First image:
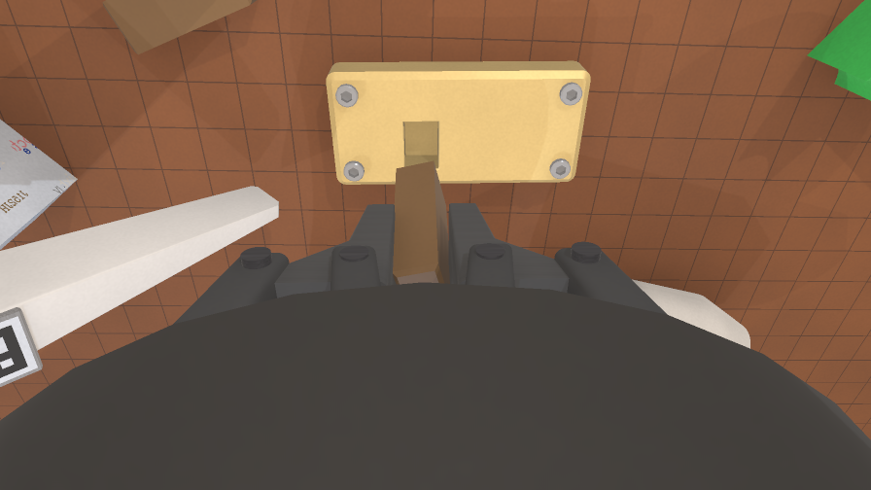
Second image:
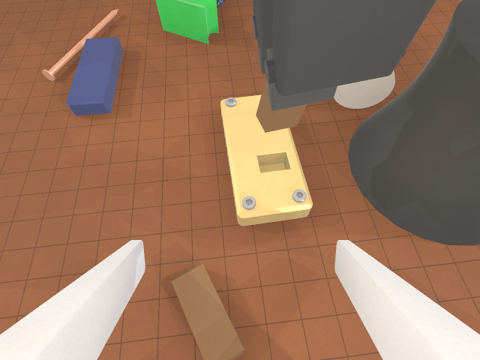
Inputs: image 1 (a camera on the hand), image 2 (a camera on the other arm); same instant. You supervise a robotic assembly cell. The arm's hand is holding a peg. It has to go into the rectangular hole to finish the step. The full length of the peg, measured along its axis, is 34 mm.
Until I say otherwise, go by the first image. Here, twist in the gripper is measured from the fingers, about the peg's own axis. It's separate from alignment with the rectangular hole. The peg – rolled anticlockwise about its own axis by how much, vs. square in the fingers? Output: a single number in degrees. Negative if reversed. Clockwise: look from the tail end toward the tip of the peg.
+13.1

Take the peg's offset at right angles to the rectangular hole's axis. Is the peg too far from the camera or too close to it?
Too close to the camera, by 2 mm.

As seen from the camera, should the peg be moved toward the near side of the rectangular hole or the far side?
far

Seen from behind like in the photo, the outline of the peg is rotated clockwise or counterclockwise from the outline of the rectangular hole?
counterclockwise

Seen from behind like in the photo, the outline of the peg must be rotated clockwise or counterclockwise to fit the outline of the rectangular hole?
clockwise

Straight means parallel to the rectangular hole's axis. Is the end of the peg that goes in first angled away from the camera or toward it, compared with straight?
toward

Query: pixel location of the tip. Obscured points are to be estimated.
(421, 185)

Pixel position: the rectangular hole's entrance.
(421, 146)

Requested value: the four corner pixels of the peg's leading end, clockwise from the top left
(400, 168), (430, 162), (441, 201), (413, 206)

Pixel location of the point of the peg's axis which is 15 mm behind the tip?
(422, 227)

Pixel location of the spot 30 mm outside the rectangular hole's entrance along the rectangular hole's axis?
(422, 197)

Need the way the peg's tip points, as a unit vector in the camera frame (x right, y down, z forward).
[-0.03, -0.69, 0.73]

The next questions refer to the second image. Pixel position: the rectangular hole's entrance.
(273, 161)

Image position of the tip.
(275, 122)

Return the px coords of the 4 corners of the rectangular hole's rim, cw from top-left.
(256, 155), (286, 151), (291, 168), (260, 172)

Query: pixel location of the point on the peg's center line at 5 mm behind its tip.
(279, 112)

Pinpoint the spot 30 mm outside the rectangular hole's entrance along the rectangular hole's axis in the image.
(281, 116)

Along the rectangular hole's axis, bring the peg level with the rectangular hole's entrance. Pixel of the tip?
(269, 162)

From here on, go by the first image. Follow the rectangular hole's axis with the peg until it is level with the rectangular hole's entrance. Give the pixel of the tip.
(421, 139)

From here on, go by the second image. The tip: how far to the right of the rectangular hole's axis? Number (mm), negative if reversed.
-2

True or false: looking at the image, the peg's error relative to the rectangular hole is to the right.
False
